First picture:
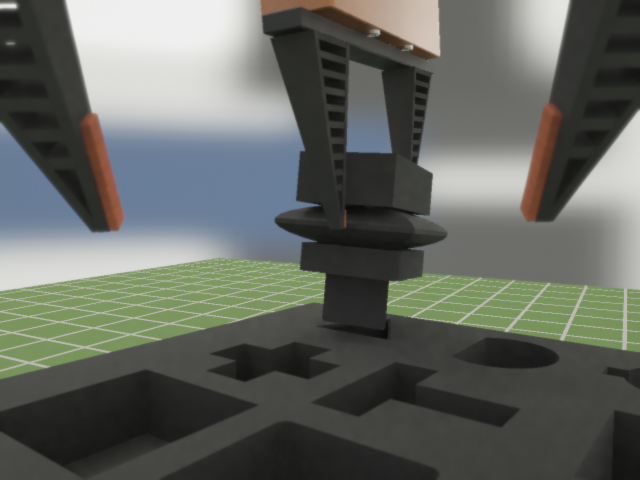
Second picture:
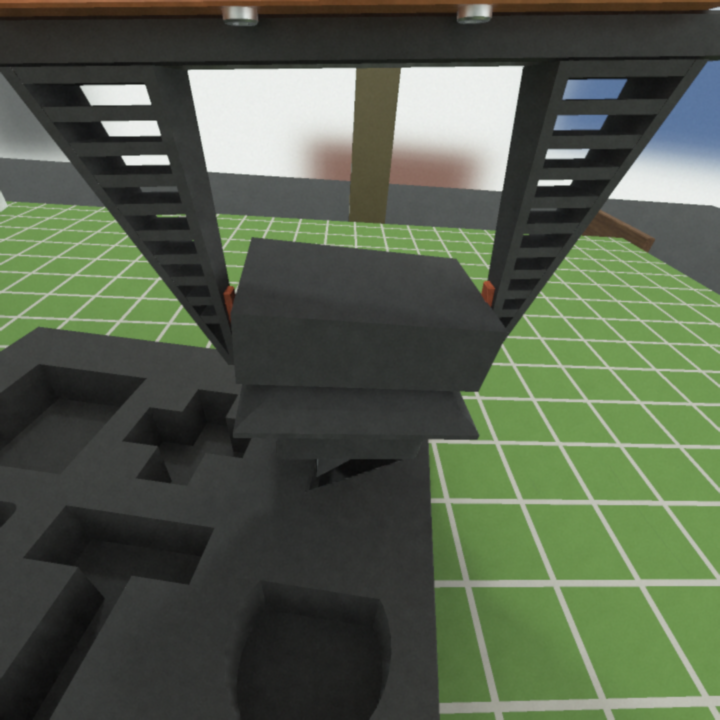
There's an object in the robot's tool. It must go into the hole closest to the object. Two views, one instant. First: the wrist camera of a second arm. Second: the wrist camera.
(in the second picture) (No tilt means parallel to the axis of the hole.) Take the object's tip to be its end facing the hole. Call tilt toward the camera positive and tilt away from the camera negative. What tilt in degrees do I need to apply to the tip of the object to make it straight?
+2°
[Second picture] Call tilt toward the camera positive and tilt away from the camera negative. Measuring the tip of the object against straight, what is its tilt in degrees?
-2°
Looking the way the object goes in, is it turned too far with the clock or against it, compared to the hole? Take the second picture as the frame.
Against it
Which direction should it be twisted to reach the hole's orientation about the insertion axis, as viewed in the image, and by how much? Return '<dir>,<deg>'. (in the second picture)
clockwise,13
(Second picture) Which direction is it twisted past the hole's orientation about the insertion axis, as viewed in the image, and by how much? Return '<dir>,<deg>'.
counterclockwise,13
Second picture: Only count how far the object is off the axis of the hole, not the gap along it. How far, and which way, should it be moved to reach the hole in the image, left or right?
3.1 mm right
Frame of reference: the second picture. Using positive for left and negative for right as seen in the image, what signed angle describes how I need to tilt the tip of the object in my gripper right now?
-5°
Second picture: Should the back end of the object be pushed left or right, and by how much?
Left, 5°
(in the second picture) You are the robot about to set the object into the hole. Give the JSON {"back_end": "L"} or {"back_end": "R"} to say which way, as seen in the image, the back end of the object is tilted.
{"back_end": "R"}
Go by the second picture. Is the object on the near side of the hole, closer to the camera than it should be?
No
